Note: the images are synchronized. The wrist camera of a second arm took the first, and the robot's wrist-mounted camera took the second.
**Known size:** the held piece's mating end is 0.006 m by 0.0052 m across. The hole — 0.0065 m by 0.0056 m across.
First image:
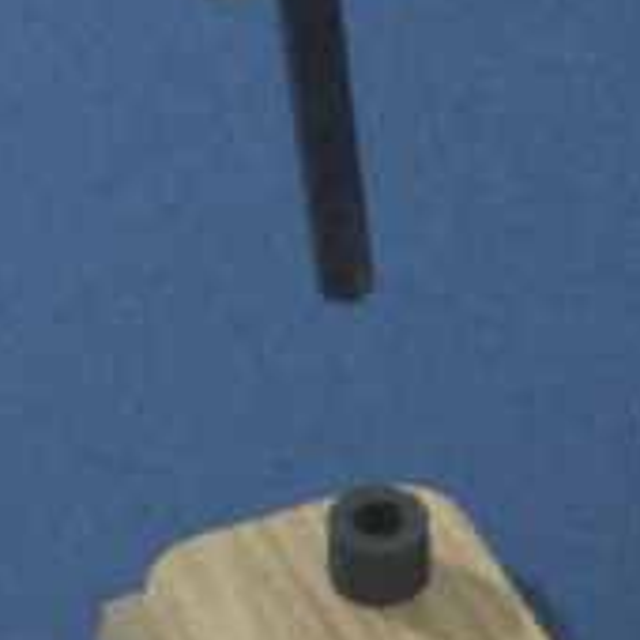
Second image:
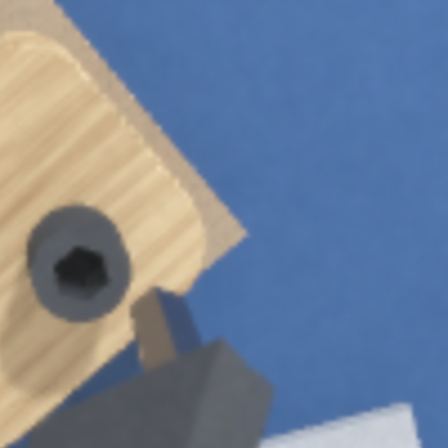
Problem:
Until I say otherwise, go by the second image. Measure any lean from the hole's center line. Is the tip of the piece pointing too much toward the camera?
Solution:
No
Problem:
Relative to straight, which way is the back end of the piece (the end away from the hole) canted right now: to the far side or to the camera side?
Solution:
Camera side
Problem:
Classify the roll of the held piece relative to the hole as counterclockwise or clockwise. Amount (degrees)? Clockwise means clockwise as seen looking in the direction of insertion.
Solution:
0 deg
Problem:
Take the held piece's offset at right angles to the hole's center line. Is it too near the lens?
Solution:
Yes
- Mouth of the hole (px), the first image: (378, 519)
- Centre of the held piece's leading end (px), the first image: (346, 289)
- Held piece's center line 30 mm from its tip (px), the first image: (314, 45)
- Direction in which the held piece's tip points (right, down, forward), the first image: [-0.07, 0.67, 0.74]
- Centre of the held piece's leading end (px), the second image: (158, 315)
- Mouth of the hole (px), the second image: (81, 274)
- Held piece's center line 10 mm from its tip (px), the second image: (168, 345)
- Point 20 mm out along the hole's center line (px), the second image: (102, 336)
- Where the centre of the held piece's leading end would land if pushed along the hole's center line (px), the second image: (123, 234)
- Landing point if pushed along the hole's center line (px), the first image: (352, 484)
